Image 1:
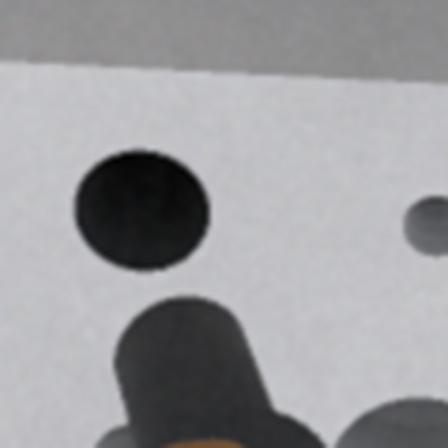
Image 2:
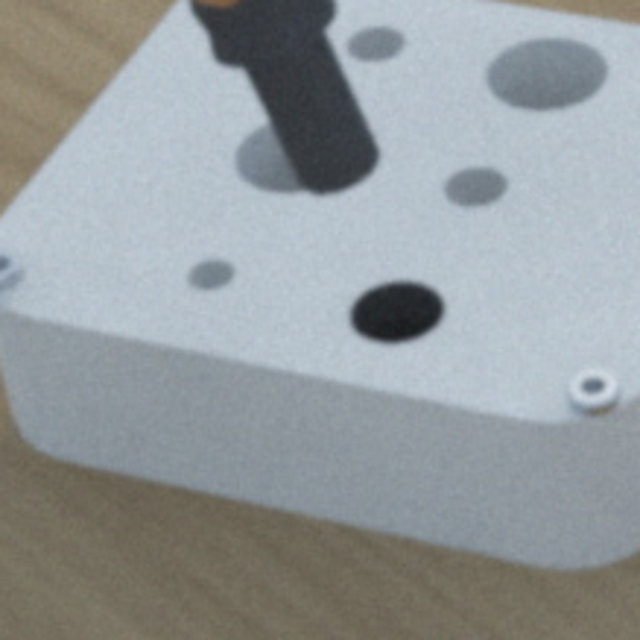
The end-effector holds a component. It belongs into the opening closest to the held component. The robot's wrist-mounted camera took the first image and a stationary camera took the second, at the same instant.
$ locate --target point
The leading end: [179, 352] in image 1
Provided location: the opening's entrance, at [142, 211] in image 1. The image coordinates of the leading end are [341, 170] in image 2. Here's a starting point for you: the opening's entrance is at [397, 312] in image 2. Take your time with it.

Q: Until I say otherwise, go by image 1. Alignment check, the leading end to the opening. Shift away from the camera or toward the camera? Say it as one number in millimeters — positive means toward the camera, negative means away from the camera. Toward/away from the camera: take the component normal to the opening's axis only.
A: 0.3
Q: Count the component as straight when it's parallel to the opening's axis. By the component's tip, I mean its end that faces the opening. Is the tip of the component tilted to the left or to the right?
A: The tip is tilted to the left.
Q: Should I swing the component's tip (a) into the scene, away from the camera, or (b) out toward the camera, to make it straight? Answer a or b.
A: b
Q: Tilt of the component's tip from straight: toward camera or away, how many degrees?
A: Away, 4°
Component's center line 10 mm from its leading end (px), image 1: [204, 427]
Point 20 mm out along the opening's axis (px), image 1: [110, 342]
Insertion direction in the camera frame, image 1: [0.01, -0.33, 0.94]
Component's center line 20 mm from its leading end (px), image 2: [272, 23]
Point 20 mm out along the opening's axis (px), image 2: [376, 176]
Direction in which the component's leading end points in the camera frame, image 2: [0.29, 0.76, 0.58]
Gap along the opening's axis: 19.0 mm
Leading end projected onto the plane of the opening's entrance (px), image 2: [362, 298]
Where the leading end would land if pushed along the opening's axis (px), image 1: [202, 226]
